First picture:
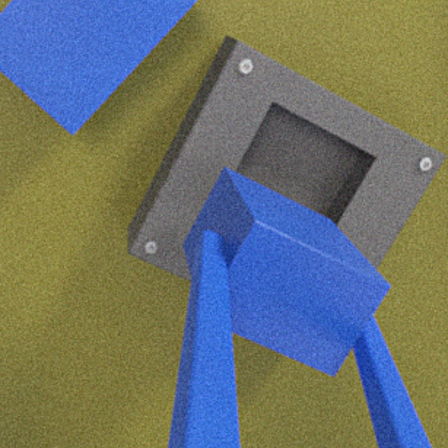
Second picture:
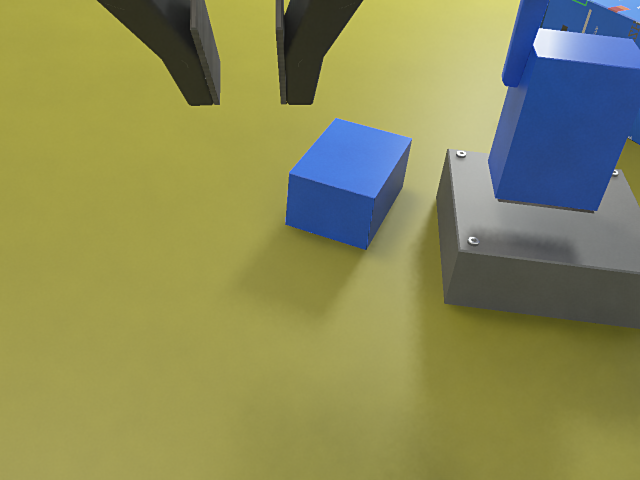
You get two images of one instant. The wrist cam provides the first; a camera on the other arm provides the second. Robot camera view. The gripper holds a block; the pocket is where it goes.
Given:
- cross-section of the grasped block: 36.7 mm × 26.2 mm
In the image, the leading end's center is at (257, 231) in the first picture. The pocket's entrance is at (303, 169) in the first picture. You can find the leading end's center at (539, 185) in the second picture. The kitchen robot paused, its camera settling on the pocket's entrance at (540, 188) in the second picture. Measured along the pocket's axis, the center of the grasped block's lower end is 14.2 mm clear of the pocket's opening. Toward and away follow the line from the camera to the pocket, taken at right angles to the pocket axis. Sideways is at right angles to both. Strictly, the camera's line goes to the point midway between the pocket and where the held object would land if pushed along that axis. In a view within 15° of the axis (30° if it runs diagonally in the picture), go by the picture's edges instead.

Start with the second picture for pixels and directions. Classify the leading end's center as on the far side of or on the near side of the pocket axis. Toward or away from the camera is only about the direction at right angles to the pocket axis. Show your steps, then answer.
The second picture: leading end at (539, 185), pocket at (540, 188)
The first picture: leading end at (257, 231), pocket at (303, 169)
Let g be the gap along the axis, d the offset away from the second picture's camera, and s the offset to the right in the second picture
s ≈ -0.6 mm
In the second picture it looks 1.0 mm out along the axis: 0.87 g + 0.5 d = 1.0
In the first picture it looks 22.7 mm across the axis (down is positive): -1.0 d + 0.04 s = 22.7
Solving: g = 14.2 mm, d = -22.7 mm
Answer: near side
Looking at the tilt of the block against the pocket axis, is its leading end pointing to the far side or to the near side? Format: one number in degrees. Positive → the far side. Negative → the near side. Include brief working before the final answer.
If it were straight, the block would be seen about 60° from end-on
It's seen about 60° from end-on
Its back end leans 60 - 60 = 0°
Answer: 0
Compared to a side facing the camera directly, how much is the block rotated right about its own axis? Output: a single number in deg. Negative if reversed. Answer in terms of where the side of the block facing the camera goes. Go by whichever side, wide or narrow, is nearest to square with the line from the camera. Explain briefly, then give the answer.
Across its leading end, its midline runs from (491, 179) to (589, 191)
Square to the camera, that would run from (491, 171) to (589, 199)
So it's rolled about 18° right
Answer: 18
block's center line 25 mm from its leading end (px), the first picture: (273, 259)
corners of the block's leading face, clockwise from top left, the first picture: (224, 166), (330, 219), (287, 292), (182, 243)
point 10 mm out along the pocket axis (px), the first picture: (311, 176)
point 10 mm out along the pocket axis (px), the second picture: (547, 167)
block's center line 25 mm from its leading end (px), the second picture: (560, 126)
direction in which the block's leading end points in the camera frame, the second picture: [-0.08, 0.78, 0.61]
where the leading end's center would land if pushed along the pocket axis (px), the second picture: (529, 216)
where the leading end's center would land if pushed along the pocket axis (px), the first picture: (249, 218)
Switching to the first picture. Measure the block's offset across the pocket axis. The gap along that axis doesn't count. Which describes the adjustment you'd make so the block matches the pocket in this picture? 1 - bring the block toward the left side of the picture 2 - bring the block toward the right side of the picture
2
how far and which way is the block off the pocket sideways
16.9 mm left
